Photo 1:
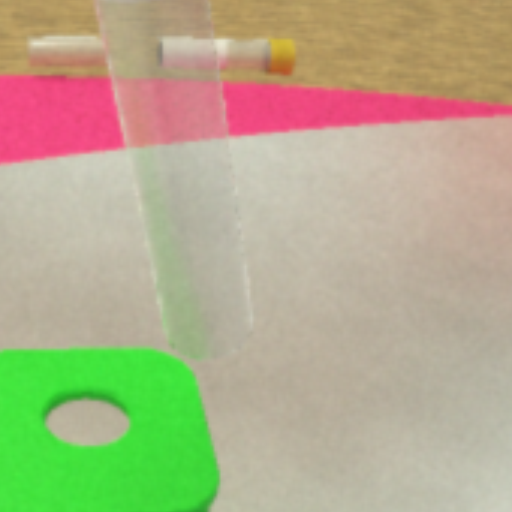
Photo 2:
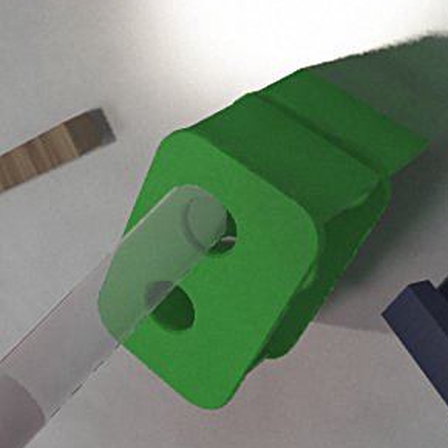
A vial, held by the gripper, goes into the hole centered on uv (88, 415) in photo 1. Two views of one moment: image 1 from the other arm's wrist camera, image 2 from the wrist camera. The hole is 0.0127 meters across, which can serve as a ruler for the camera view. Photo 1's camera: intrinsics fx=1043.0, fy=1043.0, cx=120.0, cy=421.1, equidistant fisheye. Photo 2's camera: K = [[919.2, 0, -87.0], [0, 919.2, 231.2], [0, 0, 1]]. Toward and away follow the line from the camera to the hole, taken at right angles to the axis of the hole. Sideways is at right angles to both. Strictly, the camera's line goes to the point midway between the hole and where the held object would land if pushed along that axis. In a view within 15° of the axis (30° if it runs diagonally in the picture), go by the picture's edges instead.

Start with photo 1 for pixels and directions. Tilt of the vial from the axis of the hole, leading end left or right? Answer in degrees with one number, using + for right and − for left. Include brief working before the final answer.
Leading end at [209, 331]
30 mm back along its center line: [178, 146]
If it were straight, that would be at [232, 129]
The difference has a component of 53.5 px left
At about 8.35 px/mm, that's 53.5 / 8.35 = 6.4 mm
Its back end leans asin(6.4 / 30) = 12° that way, so its leading end points right
Final answer: 12
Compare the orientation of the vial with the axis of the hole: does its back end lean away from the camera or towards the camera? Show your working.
If it were straight, the vial would be seen about 56° from end-on
It's seen about 48° from end-on
Its back end leans 56 - 48 = 8° towards the camera, so its leading end points away from the camera
Final answer: Towards
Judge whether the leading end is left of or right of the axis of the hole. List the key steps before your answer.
Leading end at [209, 331], hole at [88, 415]
Gap along the axis ≈ 16.8 mm
Pushed straight in, it lands at [198, 426]
Its miss has a component of 111.5 px right
Scale that way ≈ 6.83 px/mm
Offset = 111.5 / 6.83 = 16.3 mm
Final answer: Right
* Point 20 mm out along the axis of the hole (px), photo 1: [91, 300]
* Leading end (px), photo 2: [199, 209]
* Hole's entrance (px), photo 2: [208, 227]
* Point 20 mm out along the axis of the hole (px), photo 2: [147, 265]
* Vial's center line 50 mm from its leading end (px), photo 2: [23, 391]
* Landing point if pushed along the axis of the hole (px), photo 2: [251, 177]
